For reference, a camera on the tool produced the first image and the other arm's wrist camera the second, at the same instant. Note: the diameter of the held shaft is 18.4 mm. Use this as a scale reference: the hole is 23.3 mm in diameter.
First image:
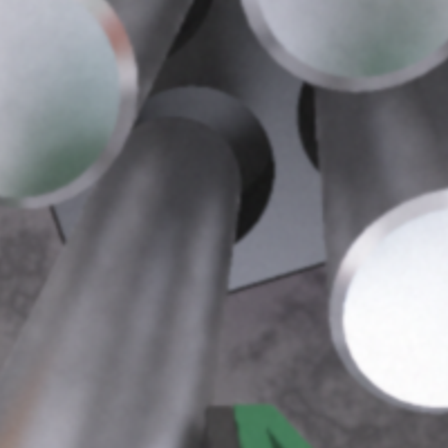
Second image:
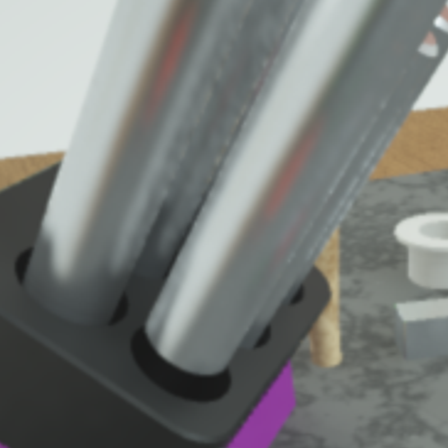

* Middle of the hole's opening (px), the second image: [182, 362]
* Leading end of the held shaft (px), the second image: [186, 345]
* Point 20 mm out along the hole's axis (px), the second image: [218, 296]
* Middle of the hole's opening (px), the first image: [187, 176]
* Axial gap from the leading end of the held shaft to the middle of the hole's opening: 5.7 mm
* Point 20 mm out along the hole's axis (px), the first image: [176, 217]
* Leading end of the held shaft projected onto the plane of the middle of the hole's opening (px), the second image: [176, 363]
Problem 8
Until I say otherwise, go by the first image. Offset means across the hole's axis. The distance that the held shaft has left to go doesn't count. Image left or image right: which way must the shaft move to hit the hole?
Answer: Image right
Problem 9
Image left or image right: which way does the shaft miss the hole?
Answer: Image left
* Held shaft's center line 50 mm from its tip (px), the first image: [131, 314]
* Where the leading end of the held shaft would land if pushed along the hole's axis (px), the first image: [173, 175]
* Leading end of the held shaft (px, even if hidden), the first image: [170, 186]
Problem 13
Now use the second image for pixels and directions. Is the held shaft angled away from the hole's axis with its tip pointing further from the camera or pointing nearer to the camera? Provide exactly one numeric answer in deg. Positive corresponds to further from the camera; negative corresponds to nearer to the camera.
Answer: -0.1
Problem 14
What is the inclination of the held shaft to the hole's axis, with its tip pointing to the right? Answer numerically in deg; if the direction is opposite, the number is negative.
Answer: -0.1
